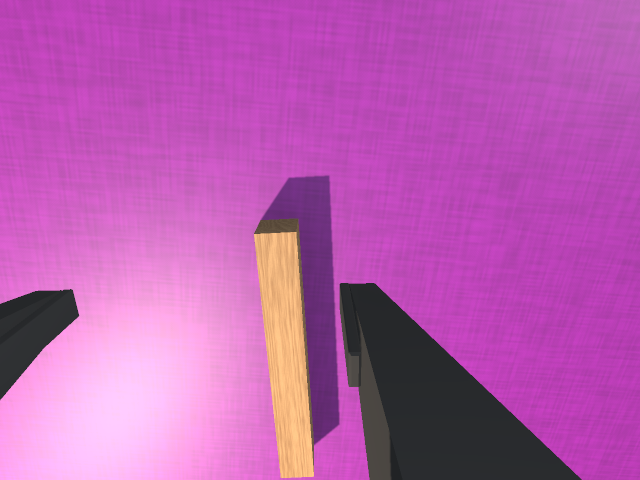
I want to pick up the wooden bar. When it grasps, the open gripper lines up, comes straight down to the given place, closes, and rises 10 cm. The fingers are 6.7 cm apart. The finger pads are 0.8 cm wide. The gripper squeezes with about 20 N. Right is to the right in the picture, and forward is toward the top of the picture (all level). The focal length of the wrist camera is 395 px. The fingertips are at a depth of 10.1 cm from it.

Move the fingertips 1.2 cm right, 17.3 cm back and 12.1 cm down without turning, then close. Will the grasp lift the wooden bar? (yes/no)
yes

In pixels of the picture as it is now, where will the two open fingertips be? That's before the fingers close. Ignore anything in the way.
(245, 441) and (342, 439)

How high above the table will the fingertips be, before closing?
0.5 cm

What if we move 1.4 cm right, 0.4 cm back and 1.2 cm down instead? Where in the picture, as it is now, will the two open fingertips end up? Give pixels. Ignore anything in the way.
(151, 292) and (384, 287)

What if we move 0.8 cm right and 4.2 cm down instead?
(167, 244) and (355, 240)
